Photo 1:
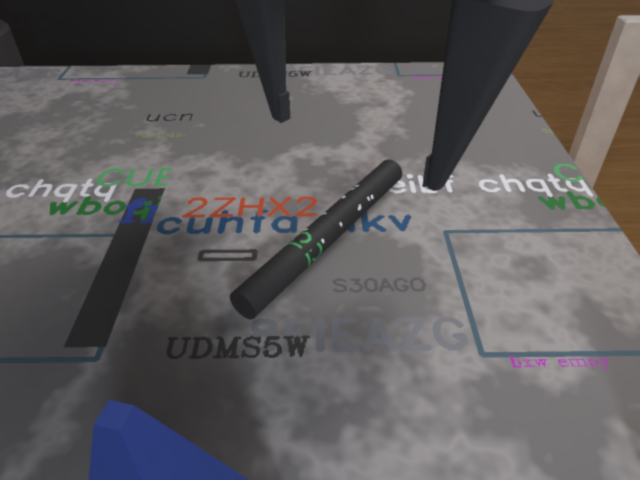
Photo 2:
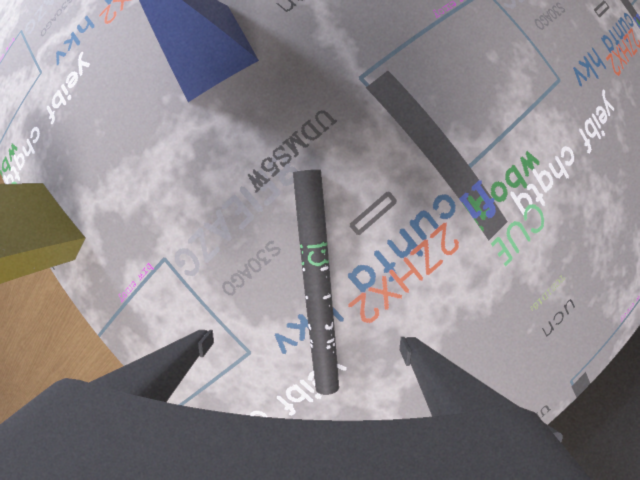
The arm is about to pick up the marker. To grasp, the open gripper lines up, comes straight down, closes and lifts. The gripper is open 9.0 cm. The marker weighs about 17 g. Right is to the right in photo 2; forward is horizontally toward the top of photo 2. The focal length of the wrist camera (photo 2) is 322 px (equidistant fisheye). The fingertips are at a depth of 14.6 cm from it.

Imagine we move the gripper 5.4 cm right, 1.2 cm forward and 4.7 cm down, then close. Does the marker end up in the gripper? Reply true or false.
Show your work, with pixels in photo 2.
Open fingertips: [325, 287] and [466, 287]
Their height above the table: 0.7 cm
Way in: a finger hits the marker at [317, 295].
Answer: false

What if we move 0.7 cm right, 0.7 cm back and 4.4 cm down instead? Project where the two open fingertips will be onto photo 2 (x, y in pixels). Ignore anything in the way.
[250, 317] and [396, 321]

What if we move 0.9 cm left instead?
[196, 334] and [380, 343]

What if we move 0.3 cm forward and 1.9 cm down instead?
[225, 316] and [392, 321]

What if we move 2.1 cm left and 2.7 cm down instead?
[195, 314] and [352, 322]

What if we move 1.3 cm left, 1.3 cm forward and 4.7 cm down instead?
[217, 284] and [363, 289]

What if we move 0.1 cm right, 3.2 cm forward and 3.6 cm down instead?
[231, 259] and [391, 262]

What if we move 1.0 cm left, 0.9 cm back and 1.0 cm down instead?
[203, 341] and [374, 349]

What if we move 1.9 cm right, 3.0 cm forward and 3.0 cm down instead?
[260, 264] and [425, 267]
